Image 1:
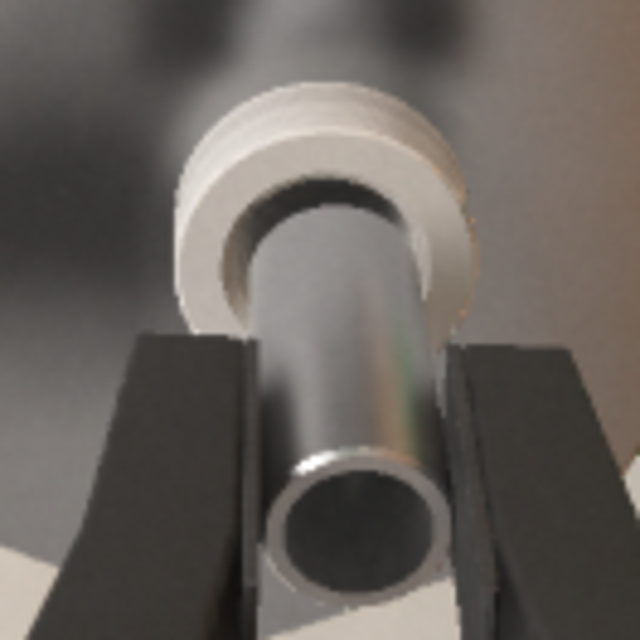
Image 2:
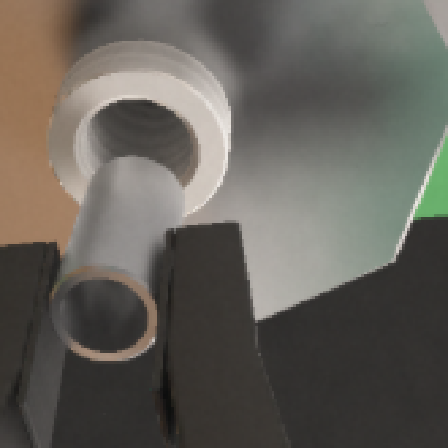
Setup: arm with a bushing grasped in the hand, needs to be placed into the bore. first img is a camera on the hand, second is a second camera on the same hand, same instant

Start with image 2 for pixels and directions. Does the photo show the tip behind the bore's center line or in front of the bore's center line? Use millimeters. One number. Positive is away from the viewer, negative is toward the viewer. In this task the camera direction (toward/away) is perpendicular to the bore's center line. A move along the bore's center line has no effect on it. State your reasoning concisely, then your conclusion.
Image 2: tip at (135, 201), bore at (136, 151)
Image 1: tip at (333, 278), bore at (326, 268)
Let g be the gap along the axis, d the offset away from image 2's camera, and s the offset to the right in image 2
s ≈ 1.0 mm
In image 2 it looks 6.4 mm out along the axis: 0.52 g + 0.86 d = 6.4
In image 1 it looks 0.8 mm out along the axis: 0.5 g - 0.78 d - 0.38 s = 0.8
Solving: g = 7.2 mm, d = 3.1 mm
Answer: 3.1
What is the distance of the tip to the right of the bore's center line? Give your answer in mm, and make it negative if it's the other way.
1.0
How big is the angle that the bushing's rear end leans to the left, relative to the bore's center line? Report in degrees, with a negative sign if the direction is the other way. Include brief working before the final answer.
Tip at (135, 201)
20 mm back along its center line: (113, 280)
If it were straight, that would be at (119, 292)
The difference has a component of 7.6 px to the left
At about 8.52 px/mm, that's 7.6 / 8.52 = 0.9 mm
Its rear end leans asin(0.9 / 20) = 3° that way, so its tip points to the right
Answer: 3
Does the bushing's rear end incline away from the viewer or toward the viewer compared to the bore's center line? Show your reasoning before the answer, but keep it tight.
Tip at (135, 201)
20 mm back along its center line: (113, 280)
If it were straight, that would be at (119, 292)
The difference has a component of 10.4 px toward the viewer
At about 6.77 px/mm, that's 10.4 / 6.77 = 1.5 mm
Its rear end leans asin(1.5 / 20) = 4° that way, so its tip points away from the viewer
Answer: Toward
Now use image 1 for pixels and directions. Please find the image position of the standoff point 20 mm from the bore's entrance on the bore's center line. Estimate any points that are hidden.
(338, 413)
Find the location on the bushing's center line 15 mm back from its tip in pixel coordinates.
(346, 406)
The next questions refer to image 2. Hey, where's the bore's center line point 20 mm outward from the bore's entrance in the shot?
(121, 235)
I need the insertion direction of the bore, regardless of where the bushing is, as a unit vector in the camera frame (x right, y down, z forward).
[0.02, -0.60, 0.80]
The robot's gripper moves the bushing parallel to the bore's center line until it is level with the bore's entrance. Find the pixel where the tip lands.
(140, 172)
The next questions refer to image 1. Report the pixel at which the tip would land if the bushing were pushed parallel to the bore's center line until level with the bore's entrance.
(329, 231)
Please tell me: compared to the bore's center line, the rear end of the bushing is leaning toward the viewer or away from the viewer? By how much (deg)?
5 degrees away
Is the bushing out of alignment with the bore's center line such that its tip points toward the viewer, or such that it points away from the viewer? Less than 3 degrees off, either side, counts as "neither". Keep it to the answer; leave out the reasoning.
Toward
